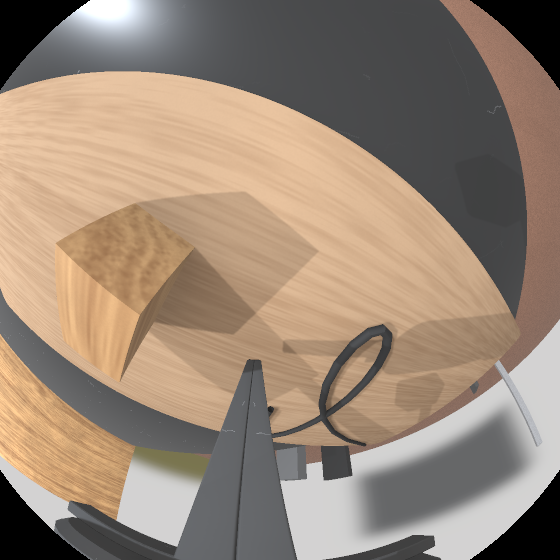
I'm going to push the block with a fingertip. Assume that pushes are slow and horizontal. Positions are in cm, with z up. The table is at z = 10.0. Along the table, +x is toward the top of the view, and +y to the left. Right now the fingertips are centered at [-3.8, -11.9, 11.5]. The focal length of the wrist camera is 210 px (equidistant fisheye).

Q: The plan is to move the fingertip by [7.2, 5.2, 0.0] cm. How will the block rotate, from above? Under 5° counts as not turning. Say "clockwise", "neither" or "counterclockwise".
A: counterclockwise

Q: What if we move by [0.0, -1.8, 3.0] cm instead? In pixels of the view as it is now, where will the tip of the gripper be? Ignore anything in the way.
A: [292, 418]

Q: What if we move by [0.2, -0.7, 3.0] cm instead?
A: [266, 418]
